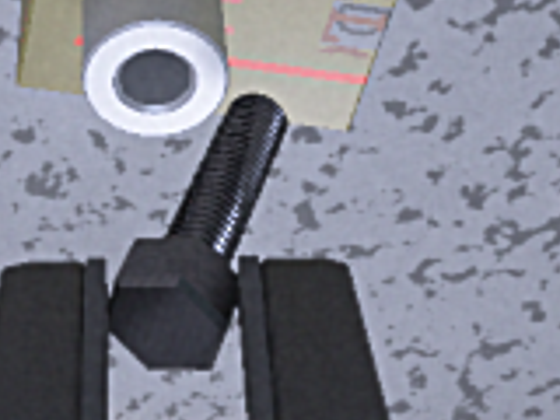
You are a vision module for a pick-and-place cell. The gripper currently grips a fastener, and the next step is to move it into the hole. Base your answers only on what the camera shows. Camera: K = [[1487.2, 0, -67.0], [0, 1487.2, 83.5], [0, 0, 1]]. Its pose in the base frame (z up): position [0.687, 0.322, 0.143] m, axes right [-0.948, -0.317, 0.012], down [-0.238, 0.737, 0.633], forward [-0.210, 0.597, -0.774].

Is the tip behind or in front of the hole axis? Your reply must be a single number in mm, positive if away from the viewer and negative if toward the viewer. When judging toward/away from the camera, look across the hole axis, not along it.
2.5

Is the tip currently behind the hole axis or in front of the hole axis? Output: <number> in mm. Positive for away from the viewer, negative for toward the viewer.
2.5

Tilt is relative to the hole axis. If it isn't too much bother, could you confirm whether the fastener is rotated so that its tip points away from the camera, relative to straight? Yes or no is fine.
Yes

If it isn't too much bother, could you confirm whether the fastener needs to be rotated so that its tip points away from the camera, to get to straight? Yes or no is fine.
No

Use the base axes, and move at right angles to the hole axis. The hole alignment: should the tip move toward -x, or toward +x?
+x

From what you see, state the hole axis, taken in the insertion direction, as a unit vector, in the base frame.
[-0.10, -0.02, -0.99]

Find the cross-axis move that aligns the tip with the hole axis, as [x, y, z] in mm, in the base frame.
[9.2, 2.2, -1.0]

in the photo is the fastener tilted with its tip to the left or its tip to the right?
right

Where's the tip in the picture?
[257, 118]

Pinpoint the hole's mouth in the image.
[155, 82]

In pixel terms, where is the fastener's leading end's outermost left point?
[226, 116]

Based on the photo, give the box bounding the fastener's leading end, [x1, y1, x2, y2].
[226, 92, 288, 144]

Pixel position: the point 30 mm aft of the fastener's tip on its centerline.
[165, 320]

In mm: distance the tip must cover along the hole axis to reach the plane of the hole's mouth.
3.6 mm

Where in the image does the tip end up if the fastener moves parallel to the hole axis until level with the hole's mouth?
[254, 94]
